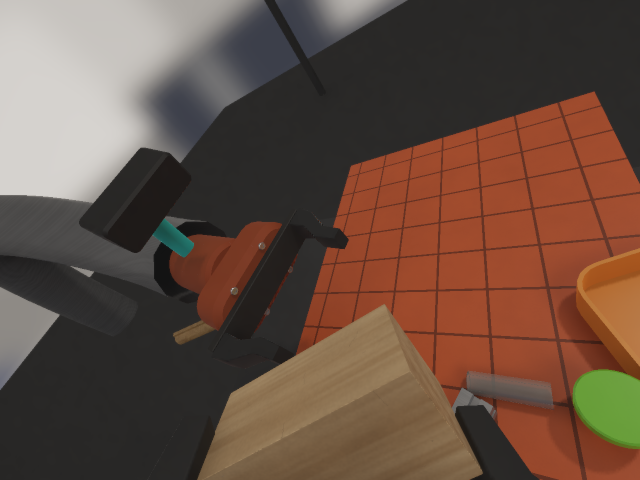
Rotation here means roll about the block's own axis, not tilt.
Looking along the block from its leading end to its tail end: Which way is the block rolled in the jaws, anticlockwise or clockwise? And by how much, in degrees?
32 degrees clockwise

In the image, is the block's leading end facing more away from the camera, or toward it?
Away
